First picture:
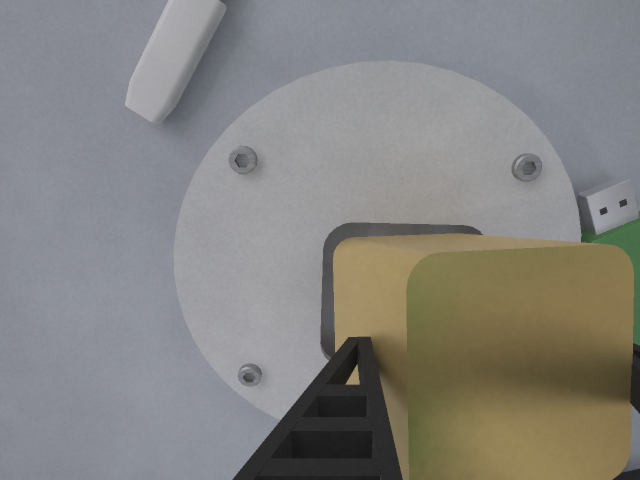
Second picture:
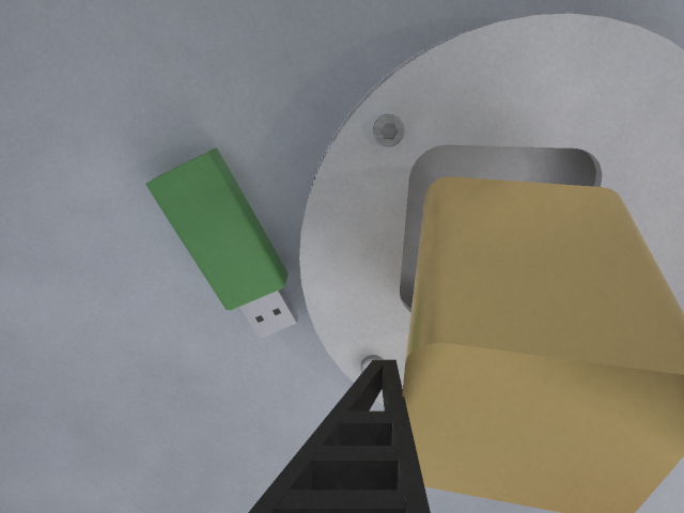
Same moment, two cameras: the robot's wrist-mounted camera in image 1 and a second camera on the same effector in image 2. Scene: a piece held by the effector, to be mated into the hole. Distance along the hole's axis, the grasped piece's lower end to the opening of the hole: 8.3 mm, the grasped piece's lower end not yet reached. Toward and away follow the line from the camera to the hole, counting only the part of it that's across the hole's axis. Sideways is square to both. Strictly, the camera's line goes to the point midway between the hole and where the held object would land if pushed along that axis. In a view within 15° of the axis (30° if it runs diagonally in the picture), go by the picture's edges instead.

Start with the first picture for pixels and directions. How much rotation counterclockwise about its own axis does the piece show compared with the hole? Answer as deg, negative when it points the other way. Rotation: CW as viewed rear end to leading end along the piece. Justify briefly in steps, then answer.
Across its leading end, its midline runs from (406, 235) to (408, 384)
Matched to the hole, that would run from (408, 235) to (406, 384)
So it's rolled about 2° counterclockwise
Answer: +2
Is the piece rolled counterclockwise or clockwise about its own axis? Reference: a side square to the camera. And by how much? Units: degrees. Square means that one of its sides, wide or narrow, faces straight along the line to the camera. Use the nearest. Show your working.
Across its leading end, its midline runs from (406, 235) to (408, 384)
Square to the camera, that would run from (442, 244) to (372, 378)
So it's rolled about 30° counterclockwise
Answer: counterclockwise, 30°
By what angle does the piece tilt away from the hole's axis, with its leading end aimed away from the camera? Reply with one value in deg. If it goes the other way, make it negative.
+10
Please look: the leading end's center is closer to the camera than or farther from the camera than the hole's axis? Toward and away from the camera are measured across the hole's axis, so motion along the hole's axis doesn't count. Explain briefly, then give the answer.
The first picture: leading end at (407, 310), hole at (401, 300)
The second picture: leading end at (506, 258), hole at (495, 239)
Let g be the gap along the axis, d the offset away from the first picture's camera, and s the offset to the right in the first picture
s ≈ 0.5 mm
In the first picture it looks 2.9 mm out along the axis: 0.48 g + 0.88 d = 2.9
In the second picture it looks 4.7 mm out along the axis: 0.47 g - 0.83 d - 0.31 s = 4.7
Solving: g = 8.2 mm, d = -1.2 mm
Answer: closer
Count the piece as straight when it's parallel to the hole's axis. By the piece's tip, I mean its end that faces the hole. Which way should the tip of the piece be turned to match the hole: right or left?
Right
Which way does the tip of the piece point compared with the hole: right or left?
Left
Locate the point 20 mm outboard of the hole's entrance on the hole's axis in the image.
(417, 340)
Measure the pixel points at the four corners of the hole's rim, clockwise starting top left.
(323, 221), (493, 225), (469, 369), (319, 366)
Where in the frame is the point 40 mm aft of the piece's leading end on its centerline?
(508, 364)
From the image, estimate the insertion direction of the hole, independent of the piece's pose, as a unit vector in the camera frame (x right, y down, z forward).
[0.00, -0.32, 0.95]
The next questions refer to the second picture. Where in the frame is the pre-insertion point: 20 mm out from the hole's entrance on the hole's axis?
(527, 275)
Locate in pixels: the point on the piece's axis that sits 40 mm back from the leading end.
(526, 417)
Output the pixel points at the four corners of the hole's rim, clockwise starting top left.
(412, 143), (610, 149), (566, 320), (397, 316)
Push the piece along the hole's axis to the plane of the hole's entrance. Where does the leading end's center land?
(494, 244)
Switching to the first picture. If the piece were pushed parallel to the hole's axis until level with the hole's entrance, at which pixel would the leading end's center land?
(401, 296)
